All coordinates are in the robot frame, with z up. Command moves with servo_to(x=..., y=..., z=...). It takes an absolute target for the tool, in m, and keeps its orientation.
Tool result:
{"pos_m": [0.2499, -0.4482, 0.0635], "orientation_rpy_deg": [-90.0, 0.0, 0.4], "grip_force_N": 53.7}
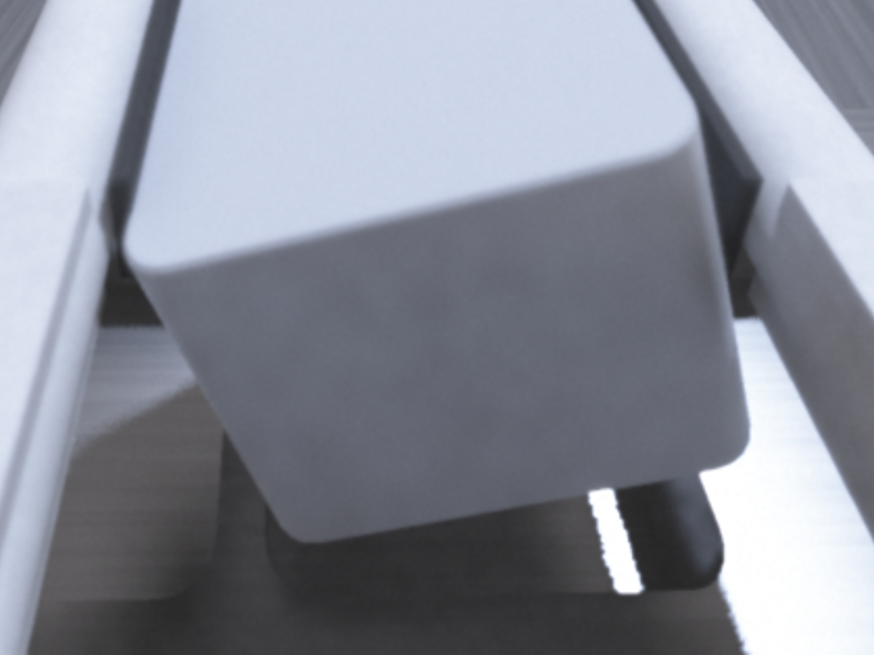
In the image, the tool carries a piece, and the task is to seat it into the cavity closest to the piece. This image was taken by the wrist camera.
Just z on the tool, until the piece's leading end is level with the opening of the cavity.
servo_to(x=0.2499, y=-0.4482, z=0.0528)
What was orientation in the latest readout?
[-90.0, 0.0, 0.4]
